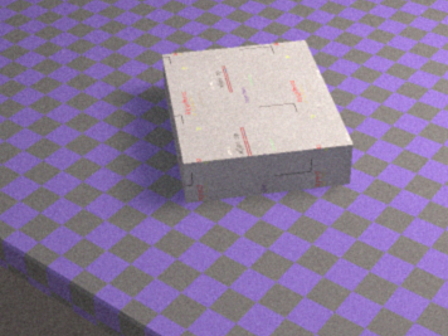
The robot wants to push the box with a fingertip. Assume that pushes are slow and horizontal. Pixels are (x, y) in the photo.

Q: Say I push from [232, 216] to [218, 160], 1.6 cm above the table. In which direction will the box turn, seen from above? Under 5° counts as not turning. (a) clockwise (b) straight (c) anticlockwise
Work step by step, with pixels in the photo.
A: In the photo, it goes mostly up.
The center of mass is at [250, 115].
The push's line passes left of the center of mass.
Pushing up, left of the center of mass, turns it clockwise.
Answer: a
